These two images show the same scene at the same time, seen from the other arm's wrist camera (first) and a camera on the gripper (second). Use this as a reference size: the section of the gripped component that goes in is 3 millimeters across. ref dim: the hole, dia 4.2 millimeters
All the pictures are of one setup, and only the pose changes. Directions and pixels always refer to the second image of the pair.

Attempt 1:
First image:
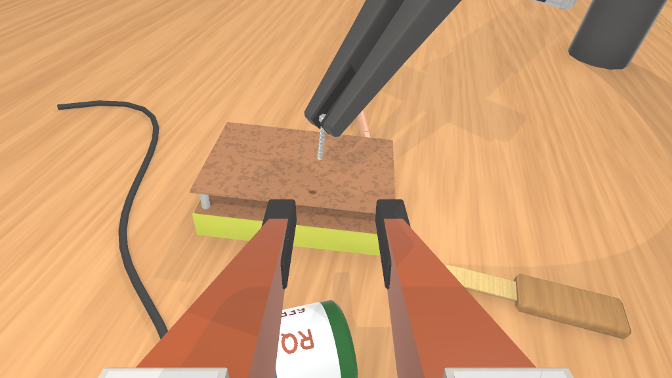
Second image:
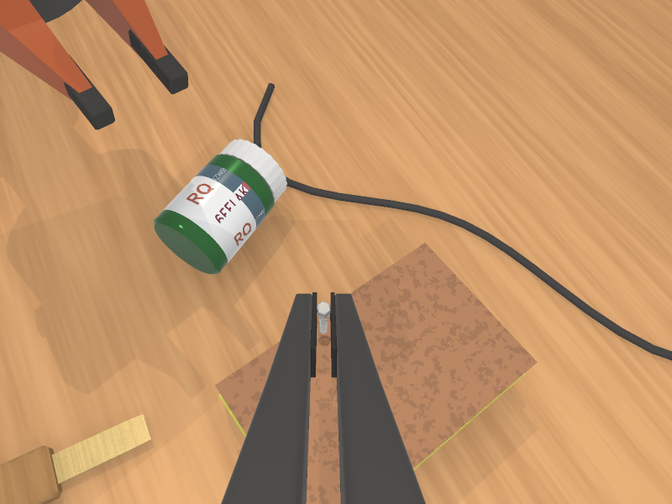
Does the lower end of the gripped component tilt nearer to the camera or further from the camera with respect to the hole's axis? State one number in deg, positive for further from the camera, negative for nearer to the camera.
+3
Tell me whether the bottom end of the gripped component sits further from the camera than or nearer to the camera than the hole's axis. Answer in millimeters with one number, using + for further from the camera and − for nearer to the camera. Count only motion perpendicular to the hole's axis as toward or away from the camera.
-4
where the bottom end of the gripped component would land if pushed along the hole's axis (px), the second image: (322, 348)

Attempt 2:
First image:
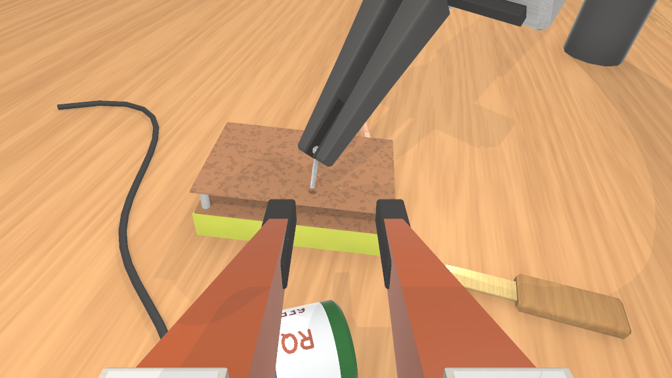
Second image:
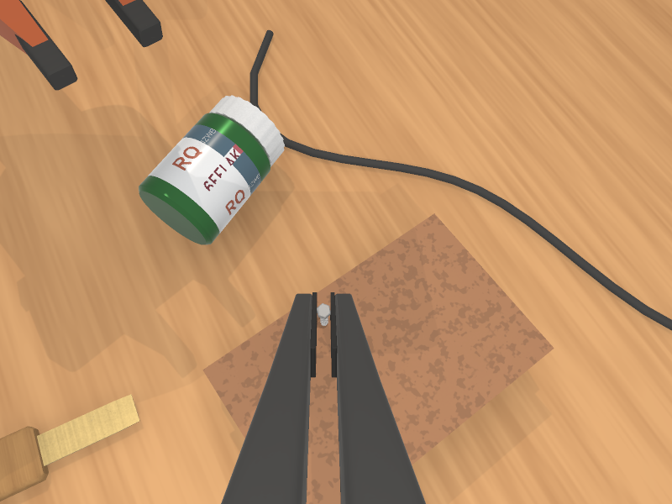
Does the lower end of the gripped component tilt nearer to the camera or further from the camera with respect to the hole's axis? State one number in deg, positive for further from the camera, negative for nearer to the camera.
+6
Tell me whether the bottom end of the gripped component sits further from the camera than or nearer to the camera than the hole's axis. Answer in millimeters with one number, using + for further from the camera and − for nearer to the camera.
-1
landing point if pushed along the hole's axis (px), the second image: (324, 323)
